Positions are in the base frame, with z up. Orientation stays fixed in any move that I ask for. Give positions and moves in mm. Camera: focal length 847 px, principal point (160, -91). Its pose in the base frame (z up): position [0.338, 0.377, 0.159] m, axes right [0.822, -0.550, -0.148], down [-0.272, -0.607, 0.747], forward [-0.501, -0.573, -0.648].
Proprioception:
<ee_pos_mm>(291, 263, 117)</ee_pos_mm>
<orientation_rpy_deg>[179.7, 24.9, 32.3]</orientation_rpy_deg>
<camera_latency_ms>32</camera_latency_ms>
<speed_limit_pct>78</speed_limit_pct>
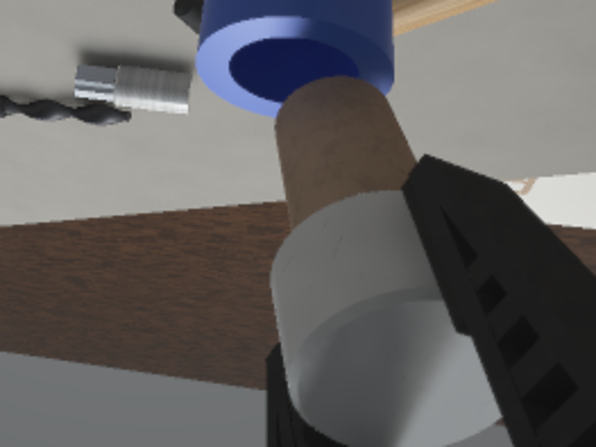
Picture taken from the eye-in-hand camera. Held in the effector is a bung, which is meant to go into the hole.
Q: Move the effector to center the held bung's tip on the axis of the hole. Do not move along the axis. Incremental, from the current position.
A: (-4, 7, 0)
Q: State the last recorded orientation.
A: [179.7, 24.9, 32.3]
